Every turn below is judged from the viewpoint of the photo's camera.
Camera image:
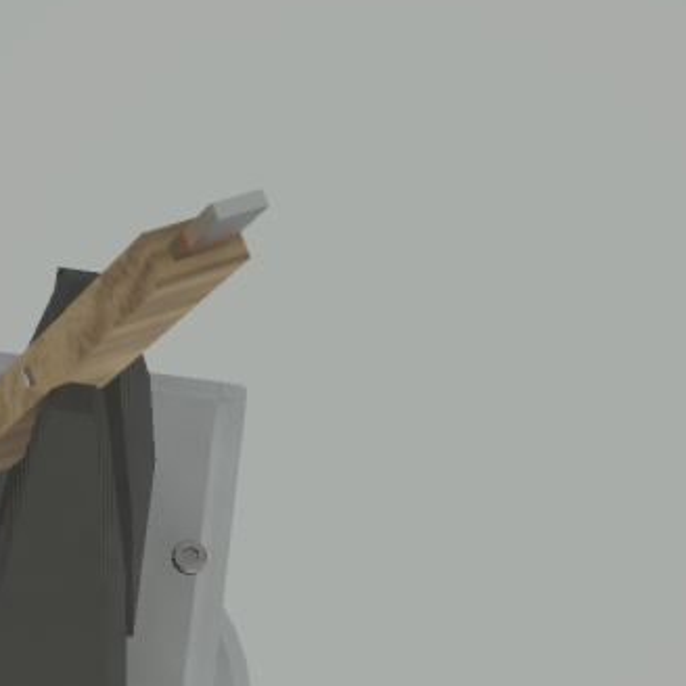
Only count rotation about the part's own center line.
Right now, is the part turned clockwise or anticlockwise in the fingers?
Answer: Anticlockwise
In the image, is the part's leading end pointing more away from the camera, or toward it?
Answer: Toward
